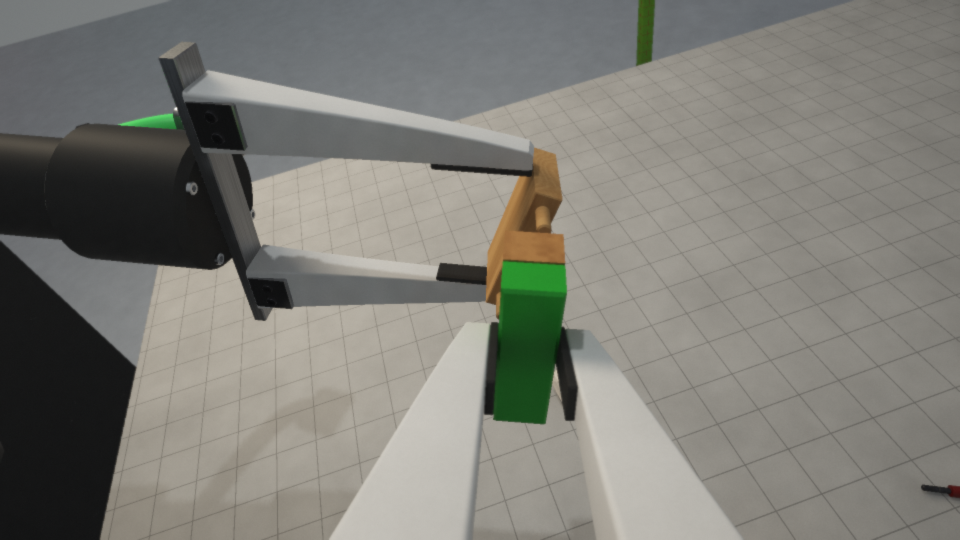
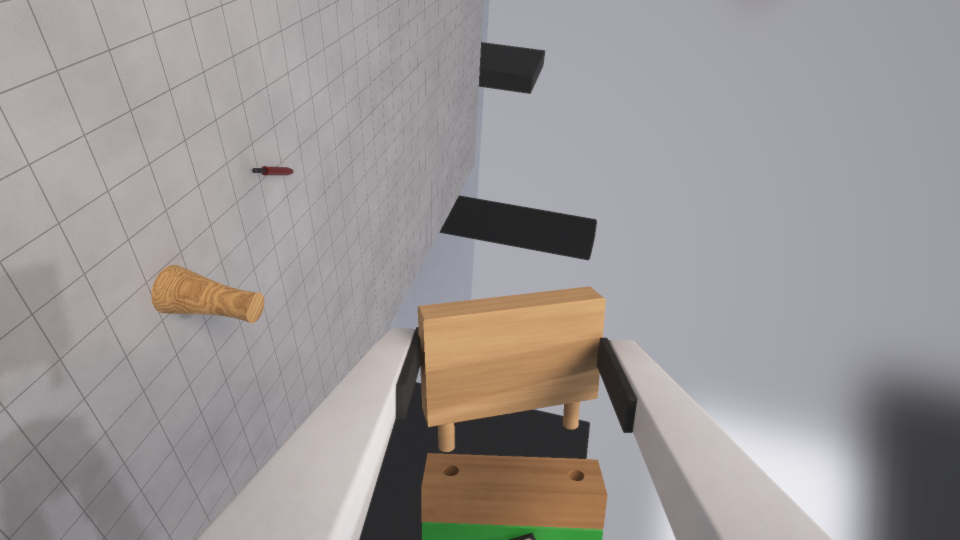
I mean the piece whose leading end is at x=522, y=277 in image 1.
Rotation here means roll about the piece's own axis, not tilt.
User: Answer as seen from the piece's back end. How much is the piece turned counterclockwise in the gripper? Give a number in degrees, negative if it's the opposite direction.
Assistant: 17
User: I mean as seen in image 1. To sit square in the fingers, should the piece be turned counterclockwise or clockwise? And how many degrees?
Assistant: 17° counterclockwise
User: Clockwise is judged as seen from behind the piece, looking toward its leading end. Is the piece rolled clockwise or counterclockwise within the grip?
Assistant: Counterclockwise
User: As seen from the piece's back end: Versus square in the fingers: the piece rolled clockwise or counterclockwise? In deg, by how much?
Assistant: 17° counterclockwise
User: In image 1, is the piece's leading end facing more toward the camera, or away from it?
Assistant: Toward
